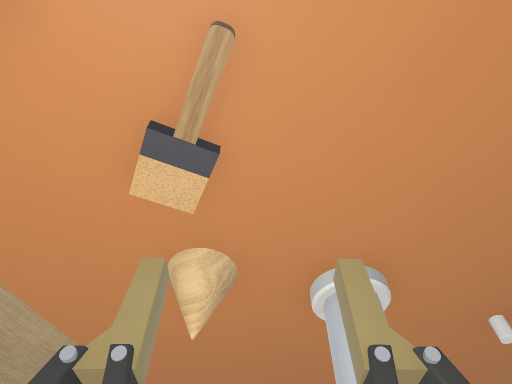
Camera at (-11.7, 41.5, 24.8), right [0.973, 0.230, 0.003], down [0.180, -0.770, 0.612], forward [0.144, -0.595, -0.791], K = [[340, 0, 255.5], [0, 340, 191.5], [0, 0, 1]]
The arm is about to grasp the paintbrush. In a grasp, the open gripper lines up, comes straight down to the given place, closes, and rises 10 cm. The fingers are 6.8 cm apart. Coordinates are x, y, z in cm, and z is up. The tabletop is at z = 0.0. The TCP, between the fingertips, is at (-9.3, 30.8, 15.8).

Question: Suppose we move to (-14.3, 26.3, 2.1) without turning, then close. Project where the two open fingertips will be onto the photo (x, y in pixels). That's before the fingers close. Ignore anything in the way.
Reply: (134, 157) and (221, 158)

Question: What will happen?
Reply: The fingers miss it, and close on air.

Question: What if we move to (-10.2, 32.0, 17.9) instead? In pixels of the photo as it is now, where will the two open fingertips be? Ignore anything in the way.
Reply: (130, 291) and (334, 292)

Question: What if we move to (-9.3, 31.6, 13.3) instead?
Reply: (180, 213) and (332, 215)

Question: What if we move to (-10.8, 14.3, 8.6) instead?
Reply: (153, 322) and (232, 323)

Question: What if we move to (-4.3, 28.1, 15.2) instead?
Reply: (269, 310) and (408, 310)

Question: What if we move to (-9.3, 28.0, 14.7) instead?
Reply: (168, 287) and (309, 288)

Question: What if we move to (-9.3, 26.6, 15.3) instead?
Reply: (163, 316) and (301, 317)

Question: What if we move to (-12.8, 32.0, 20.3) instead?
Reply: (5, 355) and (263, 355)

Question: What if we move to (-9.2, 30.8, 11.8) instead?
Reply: (186, 206) and (322, 207)
